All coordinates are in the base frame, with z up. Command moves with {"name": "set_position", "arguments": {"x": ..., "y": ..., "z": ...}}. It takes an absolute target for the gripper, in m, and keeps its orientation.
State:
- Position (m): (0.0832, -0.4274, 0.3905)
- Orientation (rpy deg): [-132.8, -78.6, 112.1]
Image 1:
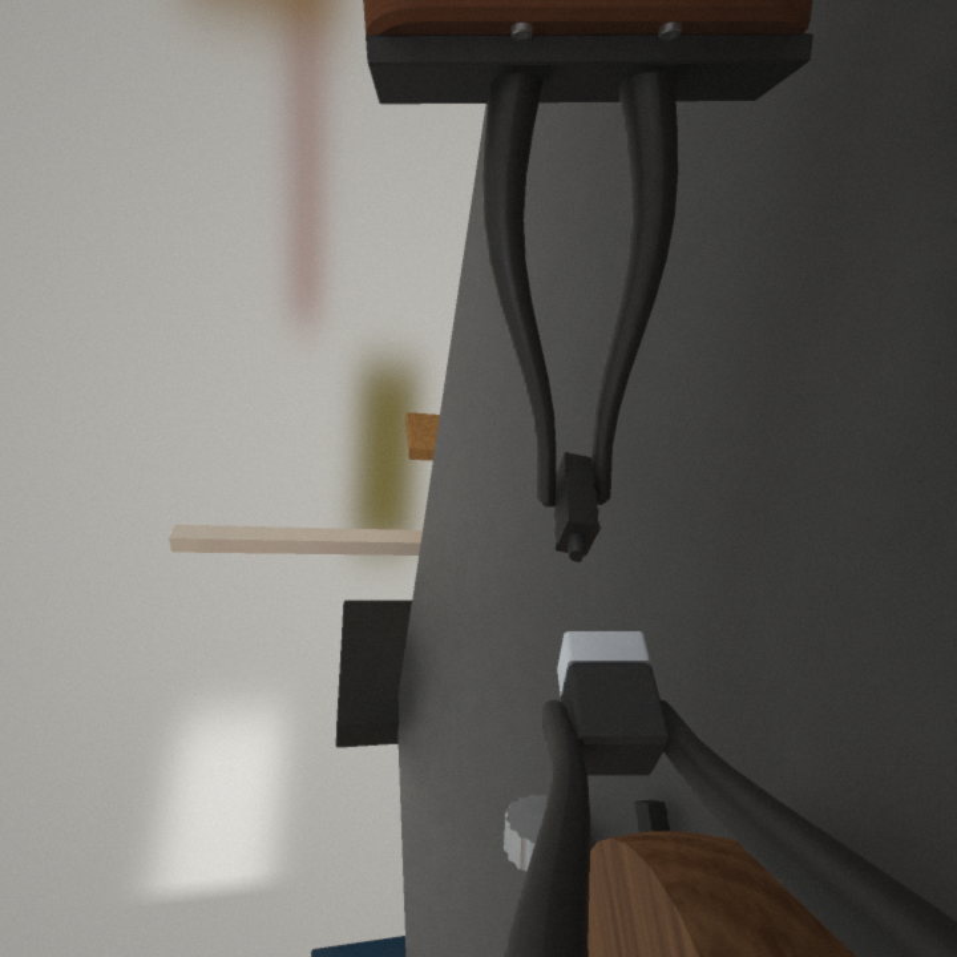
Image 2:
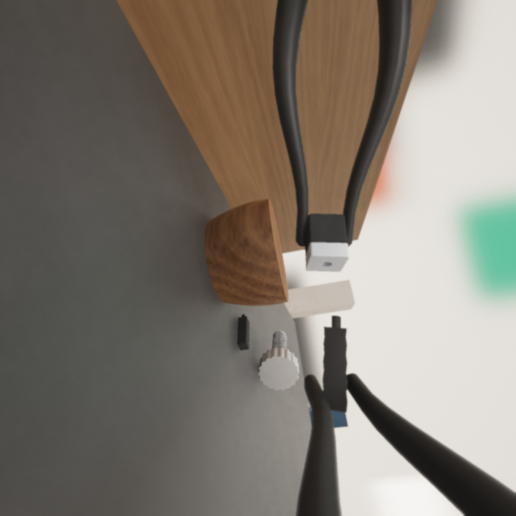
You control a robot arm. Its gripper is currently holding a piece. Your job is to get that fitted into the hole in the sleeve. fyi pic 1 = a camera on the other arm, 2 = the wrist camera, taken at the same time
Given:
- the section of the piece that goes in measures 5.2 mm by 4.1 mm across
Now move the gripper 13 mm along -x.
{"name": "set_position", "arguments": {"x": 0.0702, "y": -0.4274, "z": 0.3905}}
